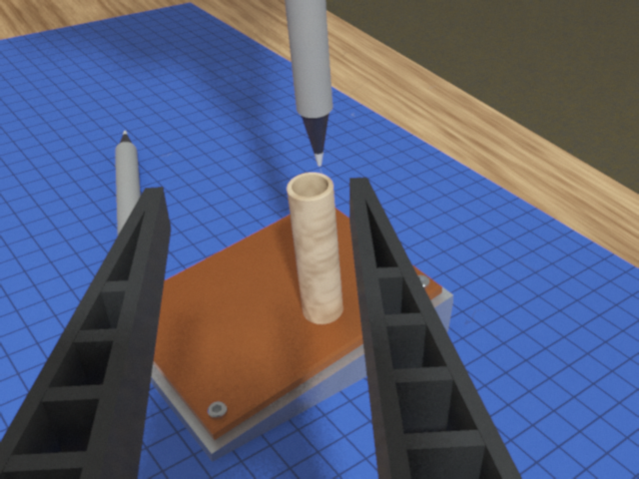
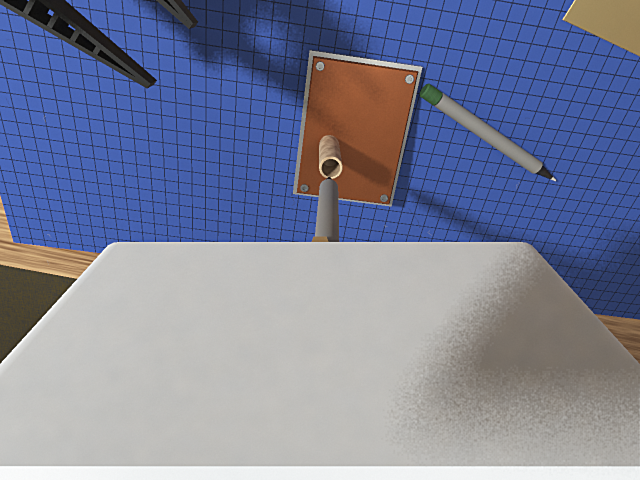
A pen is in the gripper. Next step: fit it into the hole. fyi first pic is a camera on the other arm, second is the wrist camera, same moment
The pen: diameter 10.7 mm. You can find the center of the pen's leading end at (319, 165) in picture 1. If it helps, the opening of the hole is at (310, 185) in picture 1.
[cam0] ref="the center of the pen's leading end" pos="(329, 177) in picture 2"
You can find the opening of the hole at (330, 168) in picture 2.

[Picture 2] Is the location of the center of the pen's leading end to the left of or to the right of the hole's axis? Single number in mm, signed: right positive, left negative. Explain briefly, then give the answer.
Leading end at (329, 177), hole at (330, 168)
Gap along the axis ≈ 6.3 mm
Pushed straight in, it lands at (329, 173)
Its miss has a component of 2.2 px left
Scale that way ≈ 1.6 px/mm
Offset = 2.2 / 1.6 = 1.4 mm
Answer: -1.4

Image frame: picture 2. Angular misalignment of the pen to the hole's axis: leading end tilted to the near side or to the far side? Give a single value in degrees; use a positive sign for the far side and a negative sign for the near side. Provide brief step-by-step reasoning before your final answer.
If it were straight, the pen would be seen about 19° from end-on
It's seen about 17° from end-on
Its back end leans 19 - 17 = 2° to the near side, so its leading end points to the far side
Answer: 2

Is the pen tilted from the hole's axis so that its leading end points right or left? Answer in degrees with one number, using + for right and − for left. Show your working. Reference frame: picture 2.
Leading end at (329, 177)
50 mm back along its center line: (328, 205)
If it were straight, that would be at (331, 208)
The difference has a component of 2.8 px left
At about 1.94 px/mm, that's 2.8 / 1.94 = 1.4 mm
Its back end leans asin(1.4 / 50) = 2° that way, so its leading end points right
Answer: 2

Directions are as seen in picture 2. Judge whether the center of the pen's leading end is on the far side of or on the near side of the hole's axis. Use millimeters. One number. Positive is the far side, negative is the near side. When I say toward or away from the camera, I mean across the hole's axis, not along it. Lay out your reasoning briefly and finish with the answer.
Picture 2: leading end at (329, 177), hole at (330, 168)
Picture 1: leading end at (319, 165), hole at (310, 185)
Let g be the gap along the axis, d the offset away from picture 2's camera, and s the offset to the right in picture 2
s ≈ -1.4 mm
In picture 2 it looks 5.4 mm out along the axis: 0.3 g + 0.95 d + 0.01 s = 5.4
In picture 1 it looks 6.0 mm out along the axis: 0.8 g + 0.42 d + 0.42 s = 6.0
Solving: g = 6.3 mm, d = 3.7 mm
Answer: 3.7
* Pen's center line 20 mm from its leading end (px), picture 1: (314, 110)
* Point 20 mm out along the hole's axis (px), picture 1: (304, 131)
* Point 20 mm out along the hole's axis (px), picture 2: (331, 178)
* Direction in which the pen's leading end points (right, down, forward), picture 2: [0.03, -0.42, 0.91]
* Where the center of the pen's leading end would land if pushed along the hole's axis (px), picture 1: (321, 181)
